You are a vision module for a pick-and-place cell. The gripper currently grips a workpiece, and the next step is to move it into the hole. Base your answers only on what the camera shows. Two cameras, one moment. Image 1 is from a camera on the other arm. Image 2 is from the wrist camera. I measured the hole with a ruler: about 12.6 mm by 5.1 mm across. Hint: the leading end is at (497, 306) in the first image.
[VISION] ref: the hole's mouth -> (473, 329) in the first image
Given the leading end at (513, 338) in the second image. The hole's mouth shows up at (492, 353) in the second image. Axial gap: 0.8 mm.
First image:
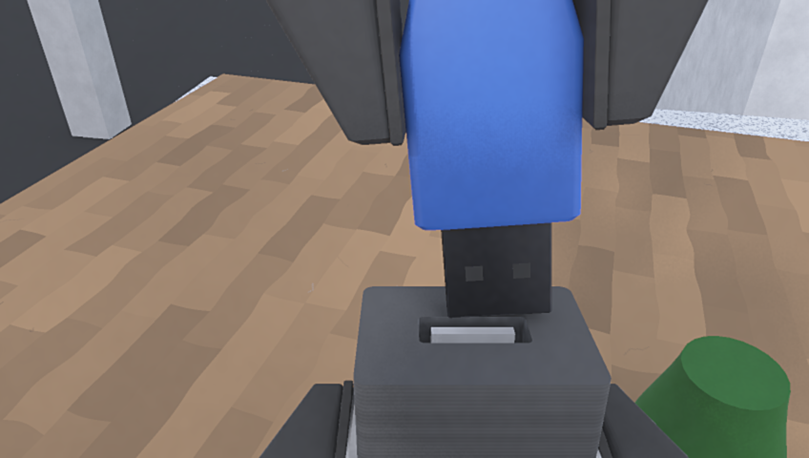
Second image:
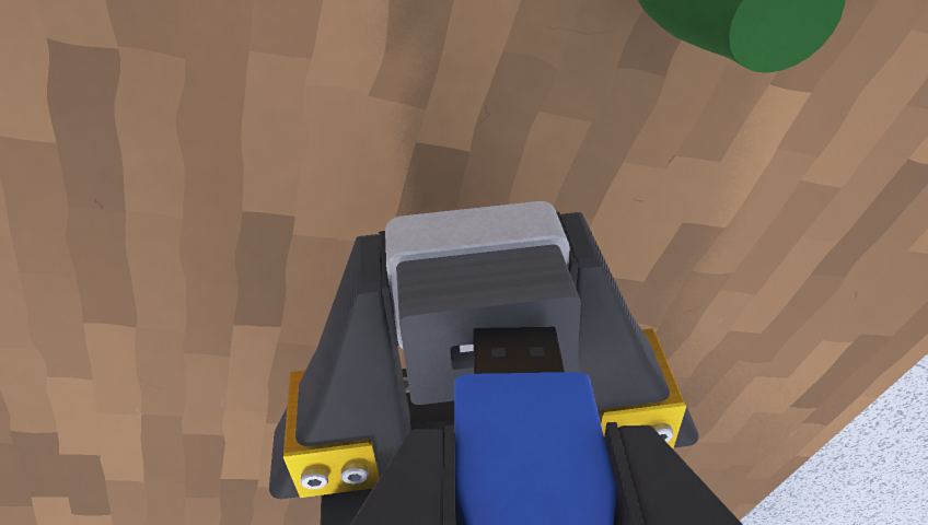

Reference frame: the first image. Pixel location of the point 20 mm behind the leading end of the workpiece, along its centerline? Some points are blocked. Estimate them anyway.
(491, 142)
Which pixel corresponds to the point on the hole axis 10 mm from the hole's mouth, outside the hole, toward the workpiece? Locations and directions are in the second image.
(503, 403)
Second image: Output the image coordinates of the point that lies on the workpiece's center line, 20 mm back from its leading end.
(526, 442)
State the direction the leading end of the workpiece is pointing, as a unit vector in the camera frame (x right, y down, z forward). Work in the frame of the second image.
[-0.02, -0.55, 0.84]
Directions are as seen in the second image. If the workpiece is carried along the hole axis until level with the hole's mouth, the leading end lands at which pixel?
(512, 334)
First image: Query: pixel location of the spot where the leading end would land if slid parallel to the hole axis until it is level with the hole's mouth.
(497, 312)
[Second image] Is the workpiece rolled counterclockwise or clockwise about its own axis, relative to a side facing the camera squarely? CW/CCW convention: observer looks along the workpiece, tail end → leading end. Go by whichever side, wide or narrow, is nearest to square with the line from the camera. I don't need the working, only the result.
Clockwise
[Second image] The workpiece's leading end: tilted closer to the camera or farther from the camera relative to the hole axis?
Farther
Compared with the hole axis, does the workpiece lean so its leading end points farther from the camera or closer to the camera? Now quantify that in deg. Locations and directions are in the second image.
4.9° farther
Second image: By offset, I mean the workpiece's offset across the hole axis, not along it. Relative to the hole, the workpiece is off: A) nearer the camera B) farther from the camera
A
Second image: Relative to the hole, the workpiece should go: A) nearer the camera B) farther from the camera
B
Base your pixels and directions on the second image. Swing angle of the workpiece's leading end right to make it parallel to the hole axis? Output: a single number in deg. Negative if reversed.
-4.7
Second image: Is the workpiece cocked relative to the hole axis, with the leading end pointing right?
Yes
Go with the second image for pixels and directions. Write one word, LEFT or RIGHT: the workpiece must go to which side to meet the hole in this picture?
LEFT
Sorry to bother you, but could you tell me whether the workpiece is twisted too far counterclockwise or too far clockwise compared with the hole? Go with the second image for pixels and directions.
Clockwise
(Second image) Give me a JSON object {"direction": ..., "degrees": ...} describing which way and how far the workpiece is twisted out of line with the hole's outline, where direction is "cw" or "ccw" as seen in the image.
{"direction": "cw", "degrees": 2.9}
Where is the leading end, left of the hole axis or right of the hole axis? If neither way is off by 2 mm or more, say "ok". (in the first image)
Right
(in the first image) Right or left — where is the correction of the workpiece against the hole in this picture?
Left
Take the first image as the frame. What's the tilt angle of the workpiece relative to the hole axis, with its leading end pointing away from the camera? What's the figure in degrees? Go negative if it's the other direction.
-3.3
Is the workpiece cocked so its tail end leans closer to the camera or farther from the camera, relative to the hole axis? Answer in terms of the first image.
Farther
